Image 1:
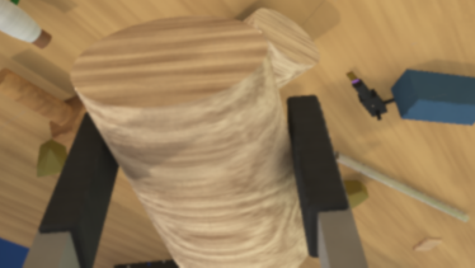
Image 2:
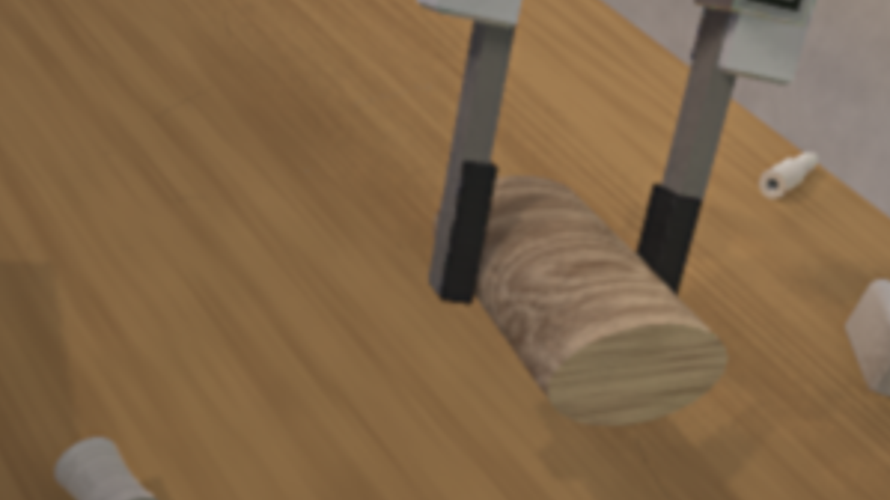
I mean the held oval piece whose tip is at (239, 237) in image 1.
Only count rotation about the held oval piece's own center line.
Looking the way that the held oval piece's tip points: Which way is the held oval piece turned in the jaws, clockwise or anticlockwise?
Clockwise
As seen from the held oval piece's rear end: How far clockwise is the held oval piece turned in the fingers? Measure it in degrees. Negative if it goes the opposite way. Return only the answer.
8
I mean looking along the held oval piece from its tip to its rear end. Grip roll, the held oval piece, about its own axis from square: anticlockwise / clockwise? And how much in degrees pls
Anticlockwise, 8°
